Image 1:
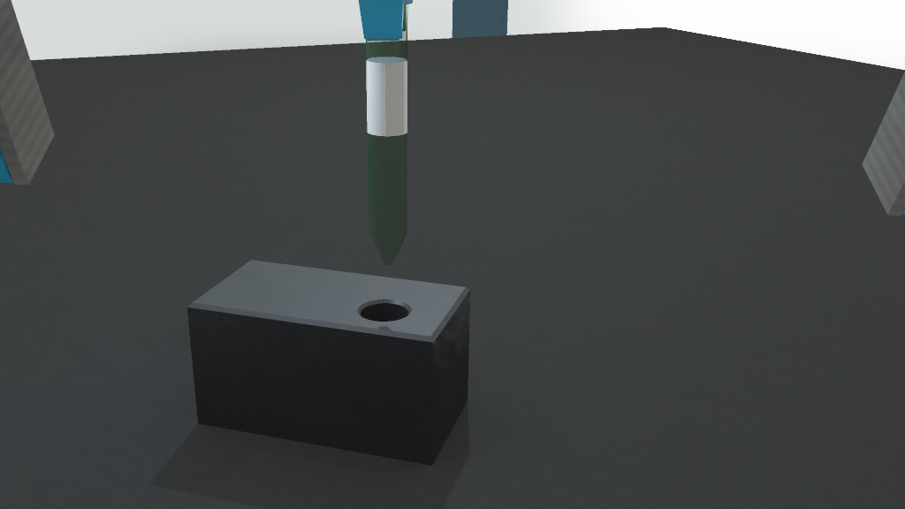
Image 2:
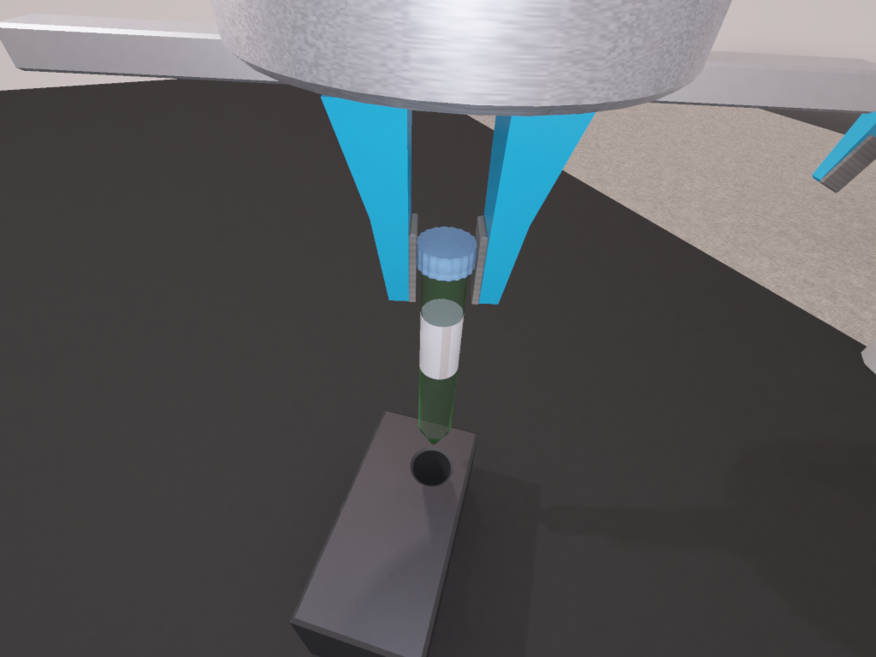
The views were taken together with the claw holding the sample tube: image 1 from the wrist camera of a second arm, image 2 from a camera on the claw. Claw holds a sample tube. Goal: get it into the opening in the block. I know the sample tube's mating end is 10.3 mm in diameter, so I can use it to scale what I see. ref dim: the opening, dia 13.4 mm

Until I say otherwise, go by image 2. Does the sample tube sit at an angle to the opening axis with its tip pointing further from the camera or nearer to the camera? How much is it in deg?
0 deg
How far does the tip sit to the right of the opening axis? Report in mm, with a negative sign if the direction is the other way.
0.0
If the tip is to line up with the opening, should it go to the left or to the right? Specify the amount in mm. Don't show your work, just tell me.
0.0 mm
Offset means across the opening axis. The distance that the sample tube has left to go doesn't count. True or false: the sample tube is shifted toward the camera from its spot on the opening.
False
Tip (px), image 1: (388, 264)
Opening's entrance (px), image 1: (384, 310)
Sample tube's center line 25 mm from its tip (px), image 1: (387, 175)
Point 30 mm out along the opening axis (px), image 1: (383, 207)
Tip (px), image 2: (433, 440)
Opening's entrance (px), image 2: (431, 466)
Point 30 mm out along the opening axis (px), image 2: (435, 414)
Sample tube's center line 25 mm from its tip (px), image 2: (436, 392)
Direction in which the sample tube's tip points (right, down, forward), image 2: [-0.04, 0.74, 0.68]
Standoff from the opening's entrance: 13.9 mm
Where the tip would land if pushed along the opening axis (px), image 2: (432, 463)
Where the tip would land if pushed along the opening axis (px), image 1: (388, 310)
